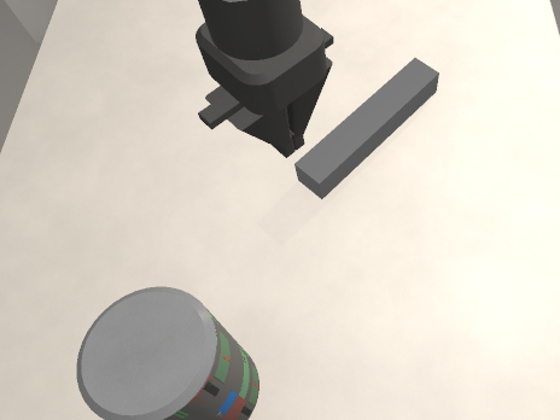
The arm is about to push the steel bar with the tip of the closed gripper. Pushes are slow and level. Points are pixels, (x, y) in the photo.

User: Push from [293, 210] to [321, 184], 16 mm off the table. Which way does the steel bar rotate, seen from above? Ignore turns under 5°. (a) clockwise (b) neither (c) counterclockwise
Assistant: b
